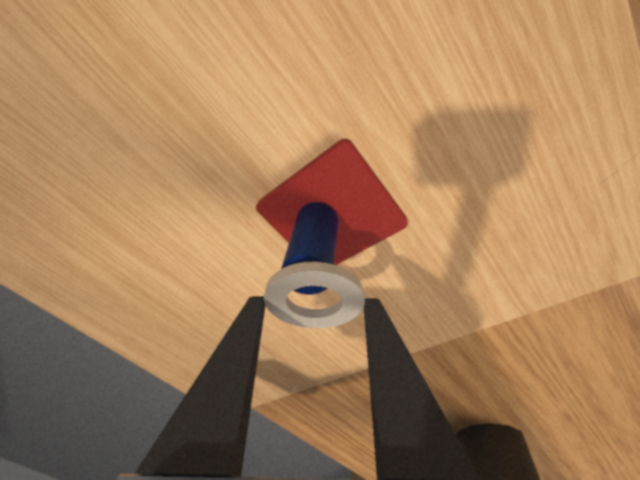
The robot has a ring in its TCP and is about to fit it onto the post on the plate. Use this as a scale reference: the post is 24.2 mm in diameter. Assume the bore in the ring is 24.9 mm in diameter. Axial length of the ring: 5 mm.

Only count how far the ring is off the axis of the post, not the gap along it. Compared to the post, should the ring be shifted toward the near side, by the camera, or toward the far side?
Toward the near side, 3 mm.
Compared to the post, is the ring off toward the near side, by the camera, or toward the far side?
Toward the far side, 3 mm.
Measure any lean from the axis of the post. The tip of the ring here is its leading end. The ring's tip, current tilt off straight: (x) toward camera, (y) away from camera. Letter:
x
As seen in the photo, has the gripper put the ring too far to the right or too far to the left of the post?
It has put it too far to the right.
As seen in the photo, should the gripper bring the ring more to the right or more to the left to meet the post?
It should bring it more to the left.
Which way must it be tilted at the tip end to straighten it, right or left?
right
